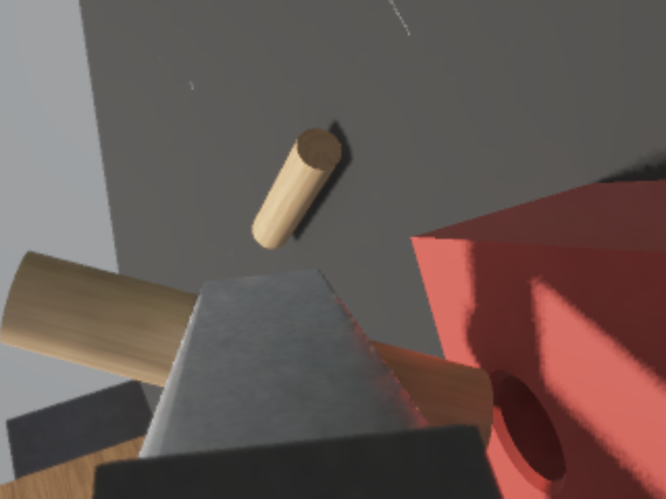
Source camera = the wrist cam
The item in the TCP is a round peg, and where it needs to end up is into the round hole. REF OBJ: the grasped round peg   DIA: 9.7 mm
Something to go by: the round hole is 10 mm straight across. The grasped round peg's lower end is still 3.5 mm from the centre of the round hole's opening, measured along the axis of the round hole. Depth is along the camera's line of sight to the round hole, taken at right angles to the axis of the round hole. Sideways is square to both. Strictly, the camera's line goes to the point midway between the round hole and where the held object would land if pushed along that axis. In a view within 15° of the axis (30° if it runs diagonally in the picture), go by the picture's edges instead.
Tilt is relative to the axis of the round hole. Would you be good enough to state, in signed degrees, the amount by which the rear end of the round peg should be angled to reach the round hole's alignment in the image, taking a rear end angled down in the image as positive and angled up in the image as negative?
+31°
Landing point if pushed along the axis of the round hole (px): [504, 407]
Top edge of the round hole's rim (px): [498, 380]
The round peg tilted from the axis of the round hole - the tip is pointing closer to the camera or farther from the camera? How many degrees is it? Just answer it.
3 deg closer
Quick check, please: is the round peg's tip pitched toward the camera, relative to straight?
Yes
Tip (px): [475, 418]
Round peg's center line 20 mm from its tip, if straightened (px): [299, 484]
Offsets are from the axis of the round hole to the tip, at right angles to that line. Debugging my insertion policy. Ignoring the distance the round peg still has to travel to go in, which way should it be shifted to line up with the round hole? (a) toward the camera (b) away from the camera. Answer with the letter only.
a
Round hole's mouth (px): [523, 430]
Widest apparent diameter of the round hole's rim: 116 px
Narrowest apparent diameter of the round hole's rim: 46 px
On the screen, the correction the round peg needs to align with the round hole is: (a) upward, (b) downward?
(b) downward
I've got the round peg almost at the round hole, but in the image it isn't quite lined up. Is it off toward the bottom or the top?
top
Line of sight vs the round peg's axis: 71 deg
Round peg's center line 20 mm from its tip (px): [285, 367]
